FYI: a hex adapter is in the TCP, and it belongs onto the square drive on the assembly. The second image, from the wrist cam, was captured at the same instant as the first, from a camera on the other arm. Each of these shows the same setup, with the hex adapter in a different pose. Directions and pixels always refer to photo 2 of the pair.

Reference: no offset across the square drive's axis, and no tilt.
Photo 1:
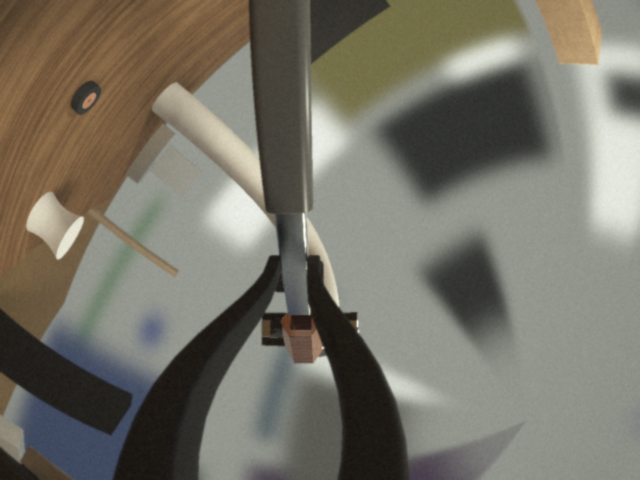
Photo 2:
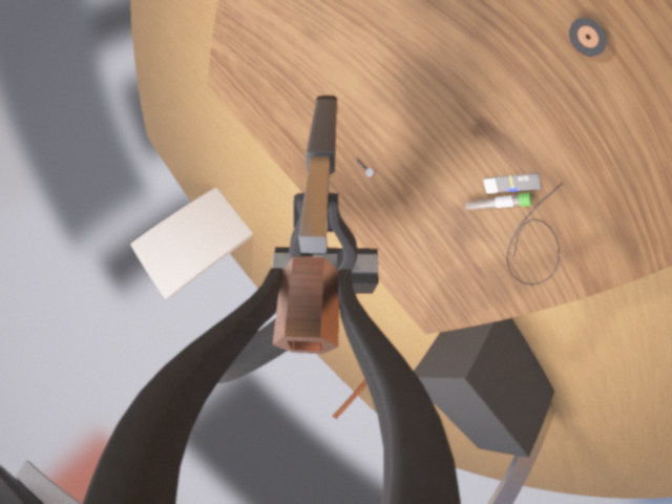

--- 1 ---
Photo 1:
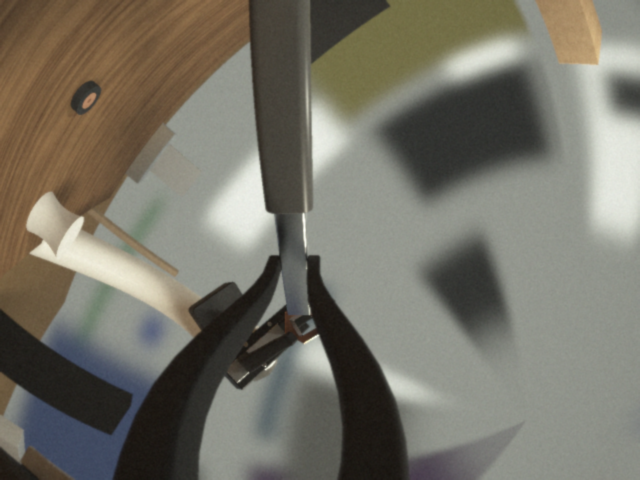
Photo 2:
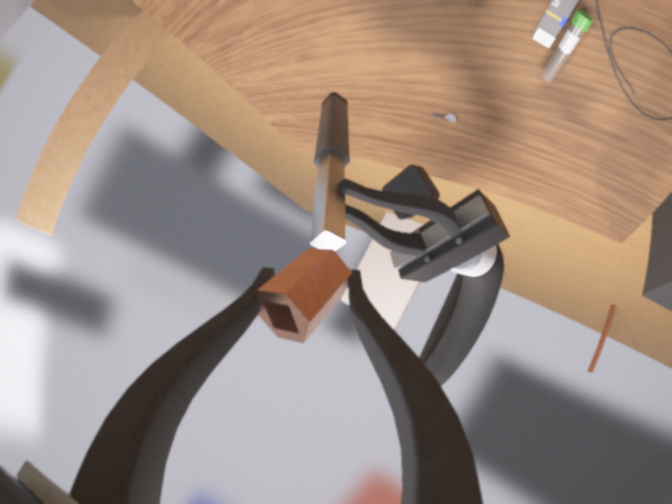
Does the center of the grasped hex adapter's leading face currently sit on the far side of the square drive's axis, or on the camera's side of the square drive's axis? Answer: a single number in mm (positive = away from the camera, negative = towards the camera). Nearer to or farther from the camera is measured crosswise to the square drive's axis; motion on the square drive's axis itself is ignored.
2
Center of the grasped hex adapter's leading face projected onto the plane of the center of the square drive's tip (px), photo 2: [327, 245]

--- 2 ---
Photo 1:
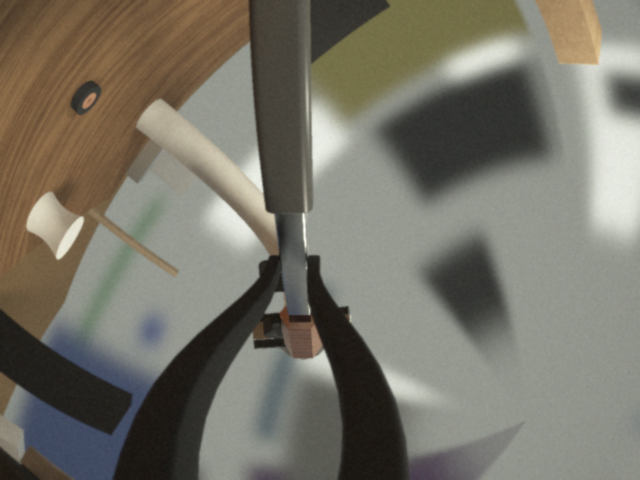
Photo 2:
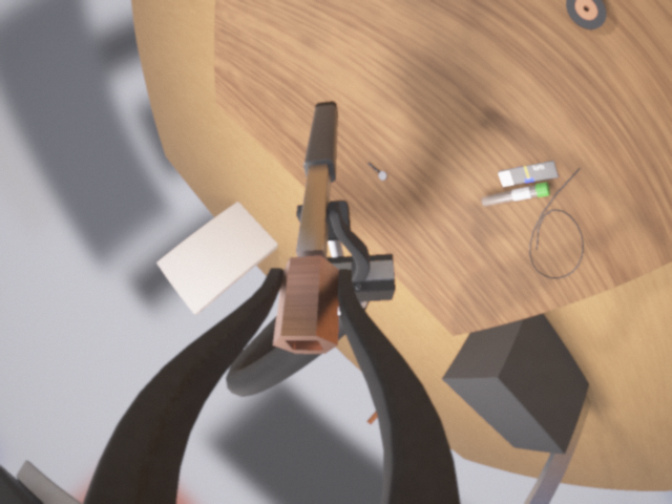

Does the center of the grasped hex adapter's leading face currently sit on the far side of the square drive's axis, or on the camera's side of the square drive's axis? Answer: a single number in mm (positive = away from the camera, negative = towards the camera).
0
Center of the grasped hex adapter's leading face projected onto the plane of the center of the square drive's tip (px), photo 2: [311, 258]

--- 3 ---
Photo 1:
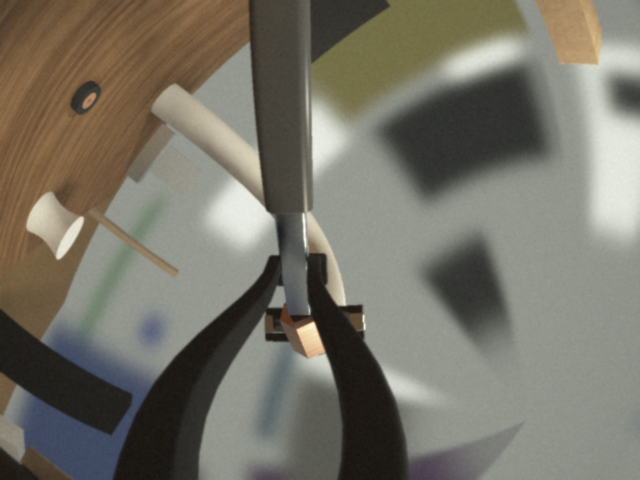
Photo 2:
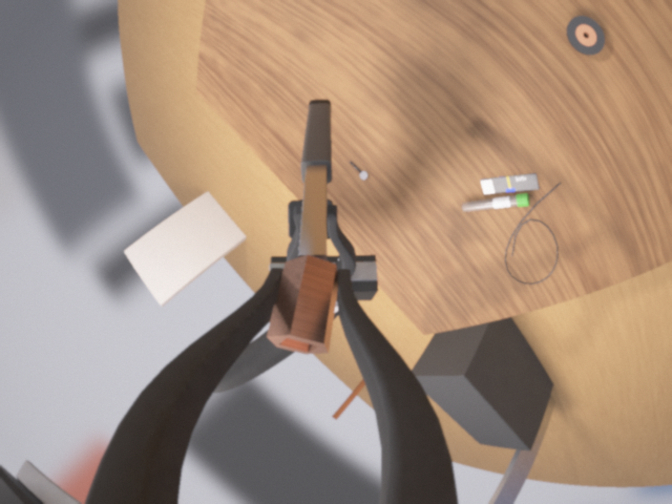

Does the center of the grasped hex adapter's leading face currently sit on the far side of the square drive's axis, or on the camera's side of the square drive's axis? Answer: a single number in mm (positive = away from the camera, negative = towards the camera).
0
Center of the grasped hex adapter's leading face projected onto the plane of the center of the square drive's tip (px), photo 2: [313, 262]
